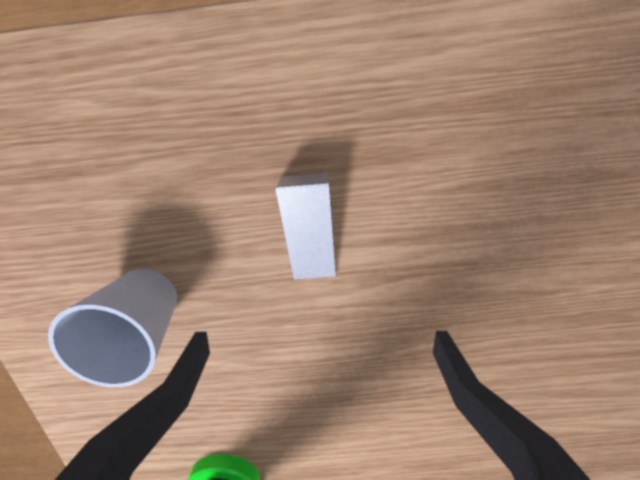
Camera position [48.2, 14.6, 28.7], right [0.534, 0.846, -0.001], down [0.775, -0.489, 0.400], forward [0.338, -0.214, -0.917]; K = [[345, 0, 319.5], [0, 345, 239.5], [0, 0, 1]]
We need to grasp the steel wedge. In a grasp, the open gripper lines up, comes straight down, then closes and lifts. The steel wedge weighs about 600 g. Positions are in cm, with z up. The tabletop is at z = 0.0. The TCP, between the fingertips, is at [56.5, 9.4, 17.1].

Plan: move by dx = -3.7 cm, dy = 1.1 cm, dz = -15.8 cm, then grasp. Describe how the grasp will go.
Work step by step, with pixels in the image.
Open fingertips: [248, 172] and [367, 171]
Their height above the table: 1.3 cm
Way in: clear.
The fingers overlap it by 2.4 cm from their tips.
They meet a corner or a slope.
That's too steep for friction to hold.
Answer: It slips out as the fingers close.

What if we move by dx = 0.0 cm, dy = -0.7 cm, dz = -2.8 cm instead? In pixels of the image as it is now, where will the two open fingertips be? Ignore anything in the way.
[214, 310] and [403, 310]

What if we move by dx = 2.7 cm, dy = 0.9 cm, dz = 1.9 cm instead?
[258, 411] and [499, 410]
